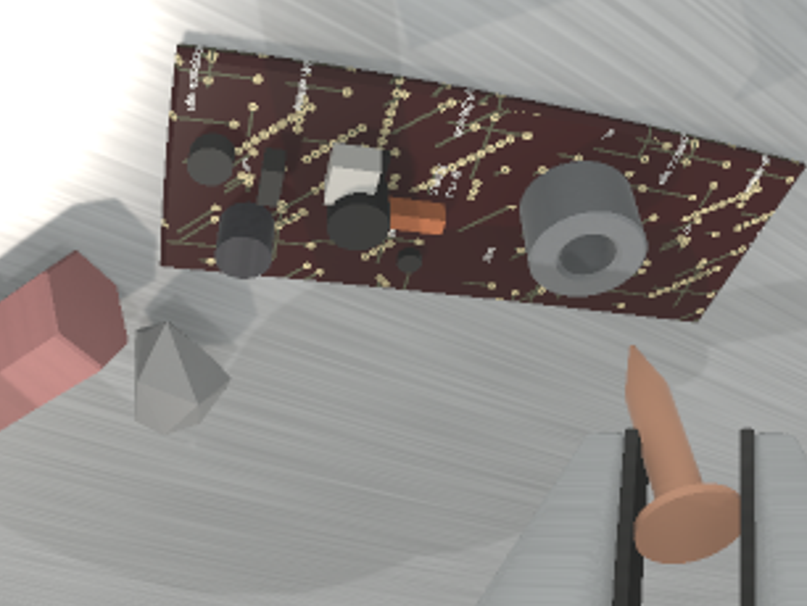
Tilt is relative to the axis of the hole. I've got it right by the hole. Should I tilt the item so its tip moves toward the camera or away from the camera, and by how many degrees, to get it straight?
Tip toward the camera, 10°
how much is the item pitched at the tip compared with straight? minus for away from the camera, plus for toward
-10°
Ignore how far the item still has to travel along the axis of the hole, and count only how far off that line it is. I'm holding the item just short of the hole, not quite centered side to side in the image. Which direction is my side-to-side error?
Rightward.
